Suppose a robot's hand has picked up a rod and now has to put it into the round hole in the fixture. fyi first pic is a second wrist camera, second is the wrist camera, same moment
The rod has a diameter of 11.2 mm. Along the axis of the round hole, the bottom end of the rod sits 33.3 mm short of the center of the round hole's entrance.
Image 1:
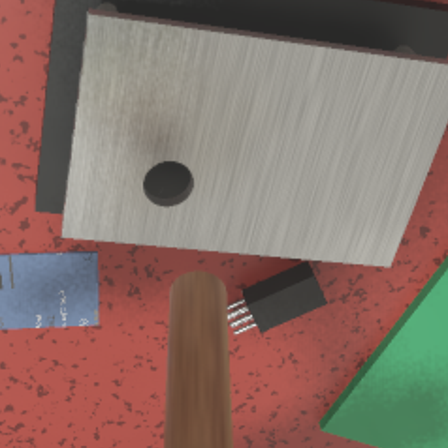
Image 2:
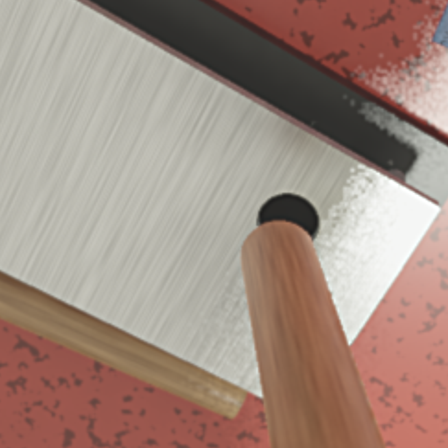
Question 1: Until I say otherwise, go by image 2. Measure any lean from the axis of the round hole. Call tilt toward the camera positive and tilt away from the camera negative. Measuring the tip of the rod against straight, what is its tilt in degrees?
-3°
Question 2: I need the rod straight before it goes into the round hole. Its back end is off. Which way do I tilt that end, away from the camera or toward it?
Away from the camera.
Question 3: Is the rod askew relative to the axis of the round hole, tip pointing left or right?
Left
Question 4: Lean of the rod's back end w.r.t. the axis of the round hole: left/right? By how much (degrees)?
Right, 9 degrees
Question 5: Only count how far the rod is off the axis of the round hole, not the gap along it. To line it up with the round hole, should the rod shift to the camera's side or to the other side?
the other side
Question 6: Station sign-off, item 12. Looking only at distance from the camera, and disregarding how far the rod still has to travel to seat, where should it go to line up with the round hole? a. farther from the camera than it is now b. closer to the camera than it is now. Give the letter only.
a
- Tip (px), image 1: (198,293)
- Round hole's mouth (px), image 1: (168,184)
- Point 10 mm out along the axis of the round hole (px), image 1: (174,205)
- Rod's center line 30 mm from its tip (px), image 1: (198,405)
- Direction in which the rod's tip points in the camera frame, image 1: [0.04, -0.63, 0.77]
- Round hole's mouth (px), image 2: (288,223)
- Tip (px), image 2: (278,256)
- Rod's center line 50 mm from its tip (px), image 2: (323,433)
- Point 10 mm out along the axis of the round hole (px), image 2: (284,243)
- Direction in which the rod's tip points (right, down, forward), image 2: [-0.18, -0.44, 0.88]
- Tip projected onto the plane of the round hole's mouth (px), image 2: (290,185)
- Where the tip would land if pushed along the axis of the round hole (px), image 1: (176,210)
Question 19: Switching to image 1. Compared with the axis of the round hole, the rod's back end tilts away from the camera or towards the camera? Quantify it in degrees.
Away, 2 degrees
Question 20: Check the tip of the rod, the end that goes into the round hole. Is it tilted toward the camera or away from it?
Toward the camera
